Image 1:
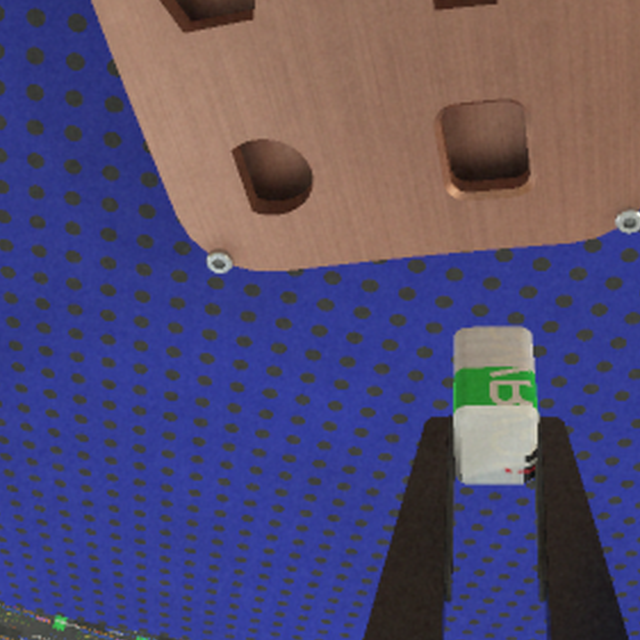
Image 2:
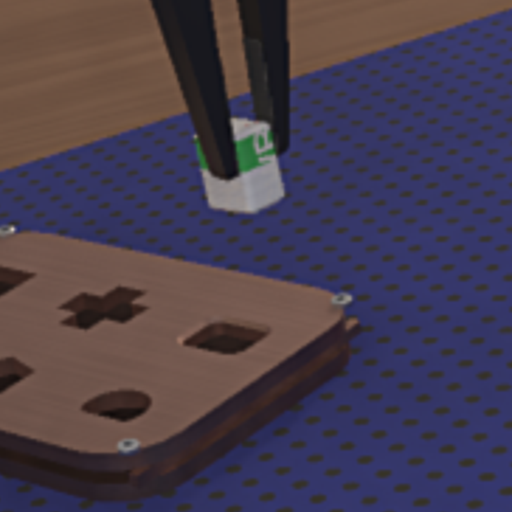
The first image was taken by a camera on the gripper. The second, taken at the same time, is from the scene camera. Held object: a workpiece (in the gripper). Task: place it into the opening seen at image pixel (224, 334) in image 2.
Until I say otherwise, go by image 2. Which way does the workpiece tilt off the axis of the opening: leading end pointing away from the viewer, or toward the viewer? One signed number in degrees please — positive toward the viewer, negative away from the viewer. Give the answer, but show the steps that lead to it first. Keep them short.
Leading end at (247, 204)
10 mm back along its center line: (239, 166)
If it were straight, that would be at (241, 166)
The difference has a component of 1.4 px away from the viewer
At about 1.5 px/mm, that's 1.4 / 1.5 = 0.9 mm
Its back end leans asin(0.9 / 10) = 5° that way, so its leading end points toward the viewer
=> +5

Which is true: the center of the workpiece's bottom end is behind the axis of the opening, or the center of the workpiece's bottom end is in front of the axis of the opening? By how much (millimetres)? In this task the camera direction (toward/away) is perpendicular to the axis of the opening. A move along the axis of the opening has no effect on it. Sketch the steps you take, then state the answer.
Image 2: leading end at (247, 204), opening at (224, 334)
Image 1: leading end at (492, 363), opening at (486, 151)
Let g be the gap along the axis, d the offset away from image 2's camera, and s the offset to the right in image 2
s ≈ 11.3 mm
In image 2 it looks 30.7 mm out along the axis: 0.91 g + 0.42 d = 30.7
In image 1 it looks 35.0 mm out along the axis: 0.55 g - 0.64 d + 0.54 s = 35.0
Solving: g = 39.1 mm, d = -11.6 mm
=> In front, 11.6 mm

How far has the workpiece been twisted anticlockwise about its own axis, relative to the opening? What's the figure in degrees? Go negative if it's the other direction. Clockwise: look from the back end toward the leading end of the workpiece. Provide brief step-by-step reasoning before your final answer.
Across its leading end, its midline runs from (232, 211) to (262, 196)
Matched to the opening, that would run from (234, 211) to (261, 196)
So it's rolled about 6° clockwise
=> -6

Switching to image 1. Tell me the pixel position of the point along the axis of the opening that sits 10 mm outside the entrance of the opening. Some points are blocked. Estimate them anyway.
(486, 182)

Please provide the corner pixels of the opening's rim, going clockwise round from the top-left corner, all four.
(437, 111), (523, 102), (532, 190), (452, 197)

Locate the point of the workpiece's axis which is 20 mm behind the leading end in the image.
(495, 449)

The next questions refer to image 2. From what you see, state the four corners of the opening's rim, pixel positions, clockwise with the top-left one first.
(176, 340), (213, 316), (272, 328), (235, 354)

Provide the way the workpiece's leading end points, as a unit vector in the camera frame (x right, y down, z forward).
[0.22, 0.95, 0.21]

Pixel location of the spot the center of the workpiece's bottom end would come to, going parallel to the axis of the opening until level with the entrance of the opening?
(271, 347)

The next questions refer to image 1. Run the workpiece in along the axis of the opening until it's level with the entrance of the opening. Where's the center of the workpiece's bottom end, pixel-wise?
(492, 219)
